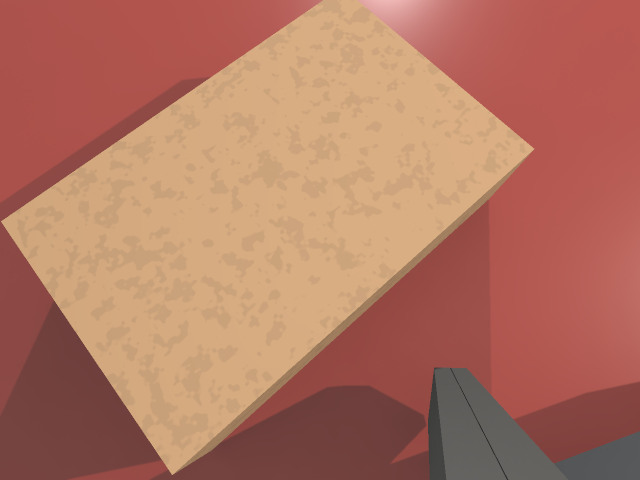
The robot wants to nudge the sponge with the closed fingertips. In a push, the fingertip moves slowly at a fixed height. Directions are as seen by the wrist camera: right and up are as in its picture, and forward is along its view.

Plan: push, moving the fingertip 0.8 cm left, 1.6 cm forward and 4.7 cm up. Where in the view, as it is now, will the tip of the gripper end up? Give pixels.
(399, 195)

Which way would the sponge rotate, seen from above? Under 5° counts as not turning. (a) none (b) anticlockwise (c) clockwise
b
